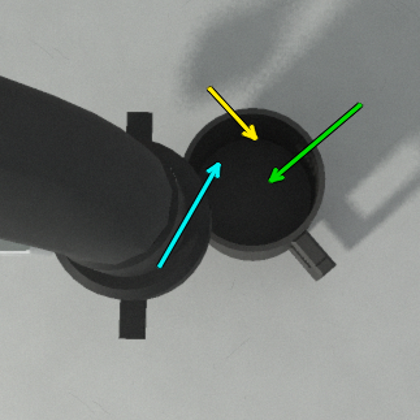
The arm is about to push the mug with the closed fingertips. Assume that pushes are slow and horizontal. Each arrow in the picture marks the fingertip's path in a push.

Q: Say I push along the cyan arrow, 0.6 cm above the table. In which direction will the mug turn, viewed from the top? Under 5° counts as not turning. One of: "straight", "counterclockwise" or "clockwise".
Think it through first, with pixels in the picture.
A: The push goes from (159, 266) to (218, 164).
In the picture, it goes mostly up.
The center of mass is at (258, 197). Projected to the push's height, it's at (258, 202).
The push's line passes left of the center of mass.
Pushing up, left of the center of mass, turns it clockwise.
Answer: clockwise
